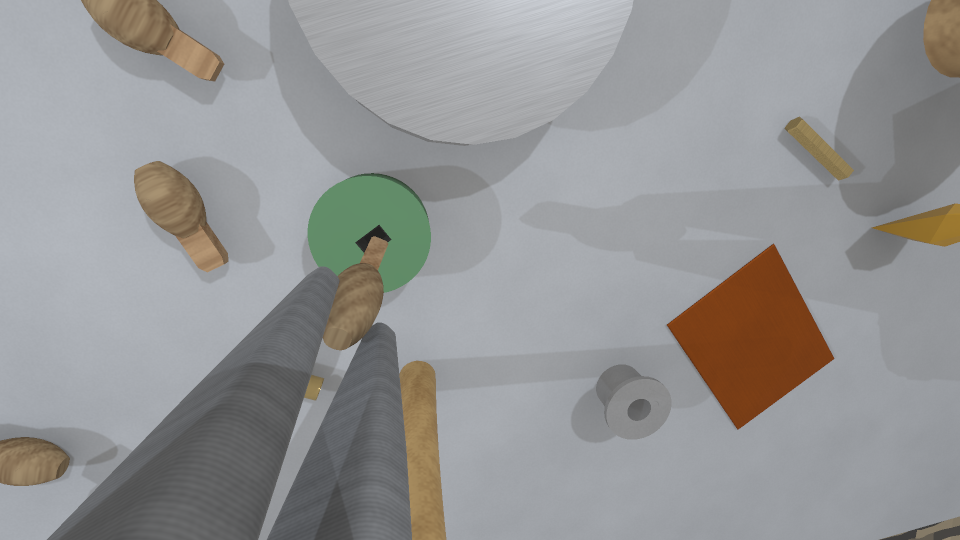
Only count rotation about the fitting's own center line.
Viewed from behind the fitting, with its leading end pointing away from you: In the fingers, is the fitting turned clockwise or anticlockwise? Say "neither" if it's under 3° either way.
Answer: anticlockwise
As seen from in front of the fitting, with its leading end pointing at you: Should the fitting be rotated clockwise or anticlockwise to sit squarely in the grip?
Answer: anticlockwise
